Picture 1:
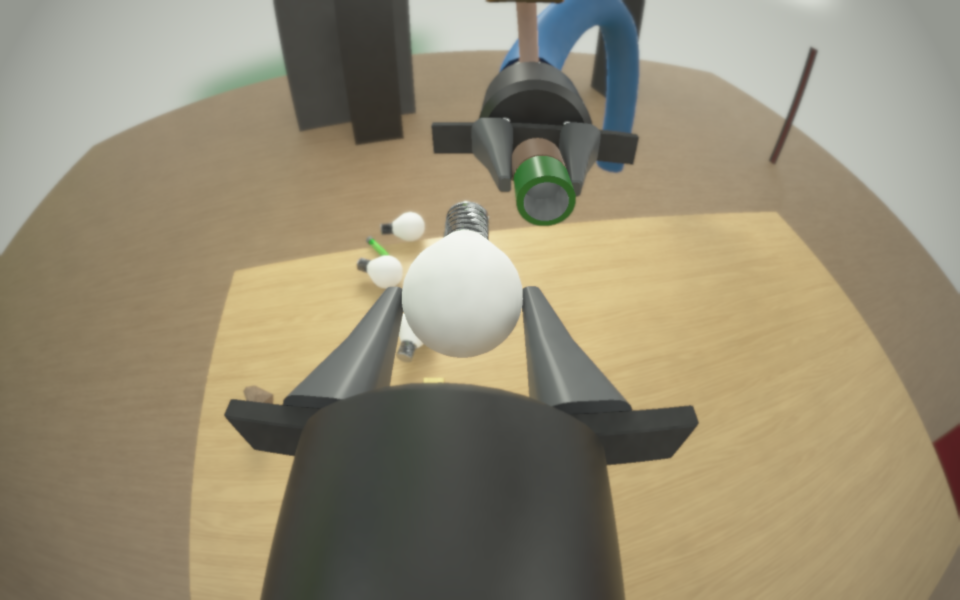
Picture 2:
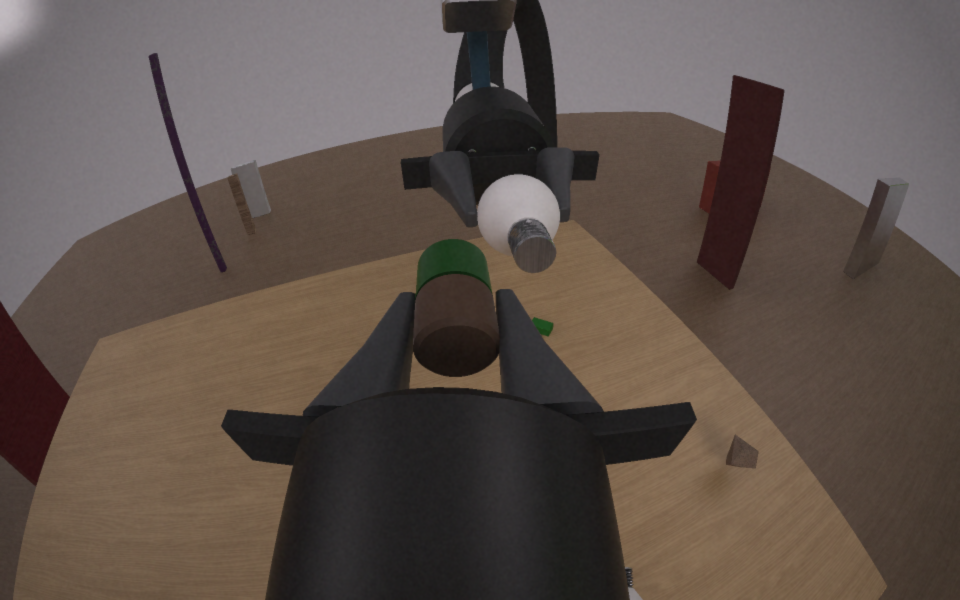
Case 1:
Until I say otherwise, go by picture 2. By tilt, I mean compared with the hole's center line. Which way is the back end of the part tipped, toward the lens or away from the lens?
Away from the lens

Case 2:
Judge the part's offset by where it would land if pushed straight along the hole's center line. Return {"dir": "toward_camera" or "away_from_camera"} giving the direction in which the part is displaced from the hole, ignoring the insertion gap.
{"dir": "away_from_camera"}

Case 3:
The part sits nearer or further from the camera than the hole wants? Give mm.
Further, 8 mm.

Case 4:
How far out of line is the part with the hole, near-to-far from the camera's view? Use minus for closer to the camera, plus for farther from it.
+8 mm

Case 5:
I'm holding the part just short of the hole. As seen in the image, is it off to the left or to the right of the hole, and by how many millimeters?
To the right, 31 mm

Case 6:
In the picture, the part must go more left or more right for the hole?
More left

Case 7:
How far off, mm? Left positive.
-31 mm
